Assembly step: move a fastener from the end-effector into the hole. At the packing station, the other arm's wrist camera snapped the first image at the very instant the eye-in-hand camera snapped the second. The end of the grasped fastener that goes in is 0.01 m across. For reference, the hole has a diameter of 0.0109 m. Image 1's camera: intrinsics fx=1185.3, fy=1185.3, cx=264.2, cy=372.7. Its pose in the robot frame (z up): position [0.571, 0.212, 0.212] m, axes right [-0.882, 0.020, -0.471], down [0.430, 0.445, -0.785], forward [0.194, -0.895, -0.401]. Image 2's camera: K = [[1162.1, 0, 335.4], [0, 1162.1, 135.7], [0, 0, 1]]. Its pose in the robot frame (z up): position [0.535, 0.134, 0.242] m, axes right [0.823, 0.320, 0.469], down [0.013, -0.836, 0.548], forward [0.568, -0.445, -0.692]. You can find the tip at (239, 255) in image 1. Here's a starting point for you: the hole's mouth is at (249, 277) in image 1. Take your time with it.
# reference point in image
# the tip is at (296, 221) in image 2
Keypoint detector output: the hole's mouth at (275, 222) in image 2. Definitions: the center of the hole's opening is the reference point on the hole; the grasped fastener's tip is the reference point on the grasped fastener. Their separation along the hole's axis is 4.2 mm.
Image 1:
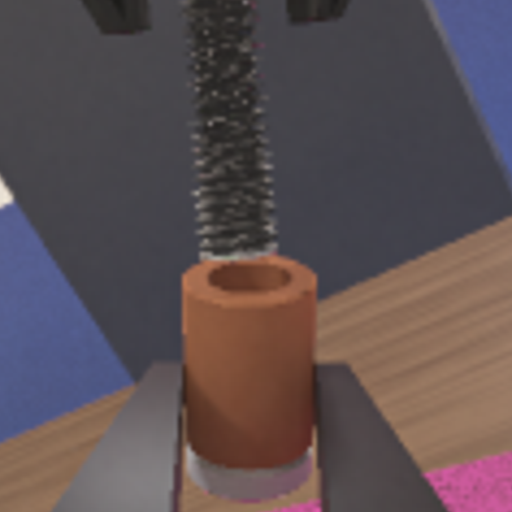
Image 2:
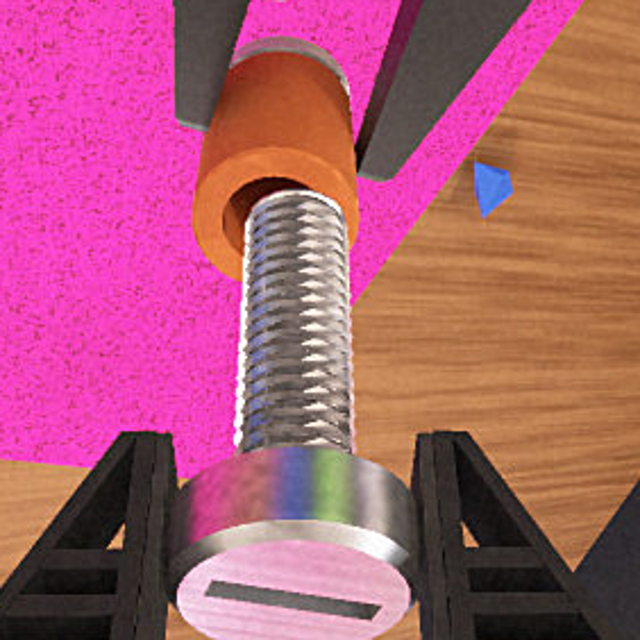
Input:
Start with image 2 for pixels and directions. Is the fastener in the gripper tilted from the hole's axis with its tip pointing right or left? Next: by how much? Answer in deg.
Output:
0°
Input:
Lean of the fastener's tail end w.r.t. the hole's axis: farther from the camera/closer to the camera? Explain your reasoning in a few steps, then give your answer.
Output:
Tip at (296, 221)
30 mm back along its center line: (294, 496)
If it were straight, that would be at (294, 438)
The difference has a component of 65.6 px farther from the camera
At about 9.69 px/mm, that's 65.6 / 9.69 = 6.8 mm
Its tail end leans asin(6.8 / 30) = 13° that way, so its tip points closer to the camera
So: farther
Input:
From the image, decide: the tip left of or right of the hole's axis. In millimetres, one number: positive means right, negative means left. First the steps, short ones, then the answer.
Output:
Tip at (296, 221), hole at (275, 222)
Gap along the axis ≈ 4.2 mm
Pushed straight in, it lands at (297, 199)
Its miss has a component of 21.2 px right
Scale that way ≈ 9.87 px/mm
Offset = 21.2 / 9.87 = 2.1 mm
So: +2.1
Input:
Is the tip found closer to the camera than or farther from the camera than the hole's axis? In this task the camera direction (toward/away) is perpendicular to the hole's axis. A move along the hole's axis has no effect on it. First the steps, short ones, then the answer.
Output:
Image 2: tip at (296, 221), hole at (275, 222)
Image 1: tip at (239, 255), hole at (249, 277)
Let g be the gap along the axis, d the offset away from image 2's camera, and s the offset to the right in image 2
s ≈ 2.1 mm
In image 2 it looks -0.1 mm out along the axis: 0.54 g + 0.84 d - 0.01 s = -0.1
In image 1 it looks 2.6 mm out along the axis: 0.93 g + 0.36 d - 0.11 s = 2.6
Solving: g = 4.1 mm, d = -2.7 mm
So: closer
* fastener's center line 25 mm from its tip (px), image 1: (222, 44)
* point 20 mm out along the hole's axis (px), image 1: (248, 121)
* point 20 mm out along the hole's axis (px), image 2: (270, 347)
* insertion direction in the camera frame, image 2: [-0.02, -0.48, 0.88]
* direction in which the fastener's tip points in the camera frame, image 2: [-0.02, -0.66, 0.75]
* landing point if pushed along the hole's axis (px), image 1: (239, 287)
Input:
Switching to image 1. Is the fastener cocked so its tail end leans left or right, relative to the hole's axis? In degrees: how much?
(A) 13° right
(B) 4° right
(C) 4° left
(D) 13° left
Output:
C
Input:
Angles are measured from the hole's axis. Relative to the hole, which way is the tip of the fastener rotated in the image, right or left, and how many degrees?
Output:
Right, 4 degrees
